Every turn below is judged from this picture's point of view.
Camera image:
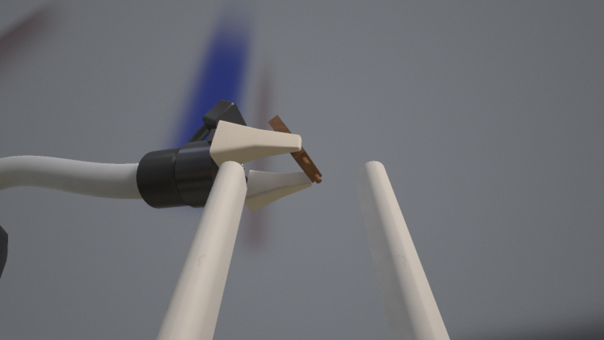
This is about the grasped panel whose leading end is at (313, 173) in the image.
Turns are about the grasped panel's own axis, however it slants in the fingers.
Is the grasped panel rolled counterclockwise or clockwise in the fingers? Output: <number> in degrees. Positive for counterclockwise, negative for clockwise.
11
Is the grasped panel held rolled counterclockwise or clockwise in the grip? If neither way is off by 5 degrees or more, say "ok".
Counterclockwise
